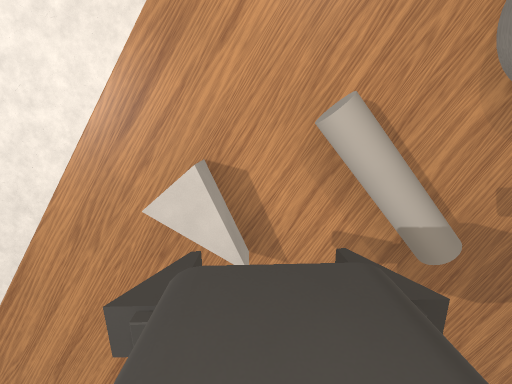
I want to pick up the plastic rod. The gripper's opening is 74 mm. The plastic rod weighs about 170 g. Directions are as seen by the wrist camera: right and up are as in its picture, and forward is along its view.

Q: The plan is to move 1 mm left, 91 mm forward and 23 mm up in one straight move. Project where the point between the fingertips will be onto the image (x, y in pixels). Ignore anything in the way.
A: (262, 208)

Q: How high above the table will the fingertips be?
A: 8 mm

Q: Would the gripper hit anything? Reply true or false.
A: true
